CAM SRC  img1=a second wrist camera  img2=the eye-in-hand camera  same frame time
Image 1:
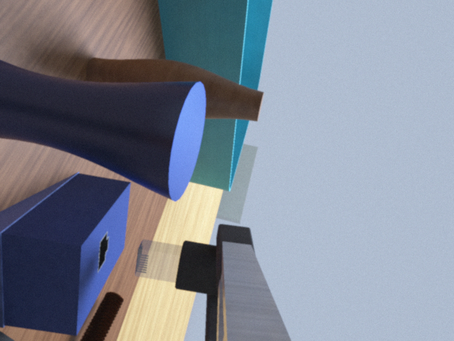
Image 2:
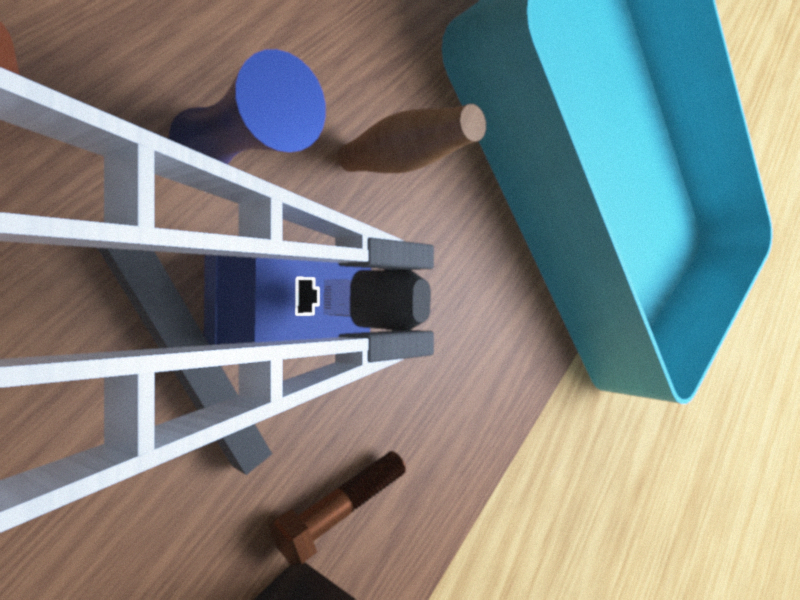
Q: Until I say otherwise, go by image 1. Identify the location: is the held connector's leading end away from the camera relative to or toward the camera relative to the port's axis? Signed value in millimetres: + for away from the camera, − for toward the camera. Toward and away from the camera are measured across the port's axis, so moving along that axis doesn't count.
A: 0
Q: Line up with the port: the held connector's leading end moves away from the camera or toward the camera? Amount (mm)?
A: 0 mm
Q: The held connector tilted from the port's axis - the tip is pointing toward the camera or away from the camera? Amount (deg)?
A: 0°
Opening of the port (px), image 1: (102, 251)
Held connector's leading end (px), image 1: (138, 257)
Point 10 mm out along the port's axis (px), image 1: (130, 256)
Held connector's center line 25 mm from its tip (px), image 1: (206, 268)
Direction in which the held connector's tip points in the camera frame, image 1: [-0.98, -0.18, -0.05]
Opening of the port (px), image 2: (305, 296)
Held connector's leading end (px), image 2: (330, 297)
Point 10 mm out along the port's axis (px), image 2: (324, 297)
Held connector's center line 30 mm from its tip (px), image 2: (397, 299)
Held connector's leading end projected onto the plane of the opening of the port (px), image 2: (305, 296)
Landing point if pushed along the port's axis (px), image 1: (102, 251)
